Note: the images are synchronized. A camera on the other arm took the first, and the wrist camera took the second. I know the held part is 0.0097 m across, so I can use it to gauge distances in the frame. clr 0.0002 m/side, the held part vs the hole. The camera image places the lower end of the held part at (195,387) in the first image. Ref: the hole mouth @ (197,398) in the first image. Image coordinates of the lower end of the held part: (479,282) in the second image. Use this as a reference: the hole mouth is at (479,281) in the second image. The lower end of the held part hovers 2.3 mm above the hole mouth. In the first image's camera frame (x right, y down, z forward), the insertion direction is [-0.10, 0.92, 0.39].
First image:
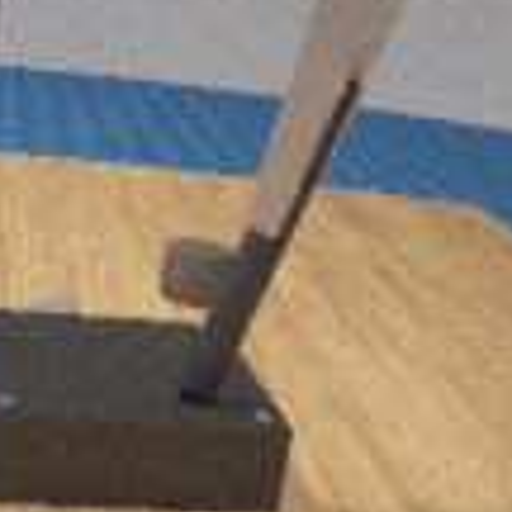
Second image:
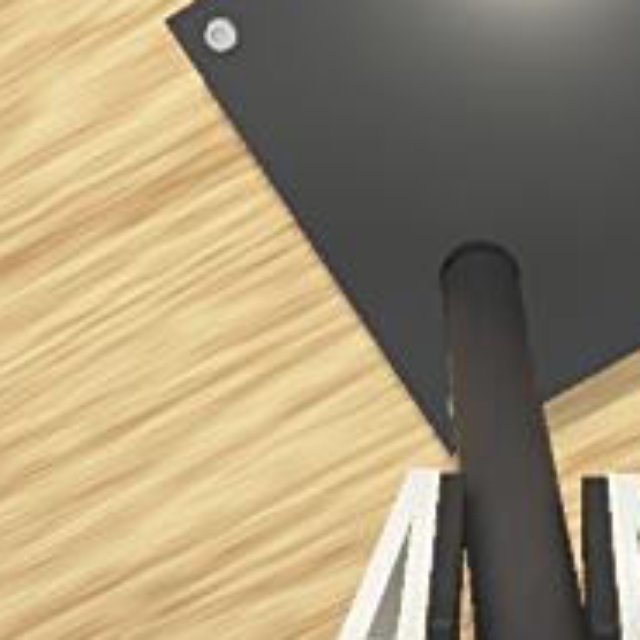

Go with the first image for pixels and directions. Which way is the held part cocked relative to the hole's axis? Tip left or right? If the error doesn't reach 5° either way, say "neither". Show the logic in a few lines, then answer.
Tip at (195,387)
30 mm back along its center line: (252,268)
If it were straight, that would be at (215,259)
The difference has a component of 38.1 px right
At about 4.61 px/mm, that's 38.1 / 4.61 = 8.3 mm
Its rear end leans asin(8.3 / 30) = 16° that way, so its tip points left
=> Left
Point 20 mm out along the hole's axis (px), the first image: (210,313)
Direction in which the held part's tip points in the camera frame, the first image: [-0.37, 0.85, 0.37]
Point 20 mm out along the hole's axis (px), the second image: (473,334)
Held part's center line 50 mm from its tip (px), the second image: (522,575)
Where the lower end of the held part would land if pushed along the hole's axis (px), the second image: (480,276)
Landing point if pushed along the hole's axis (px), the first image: (194,397)
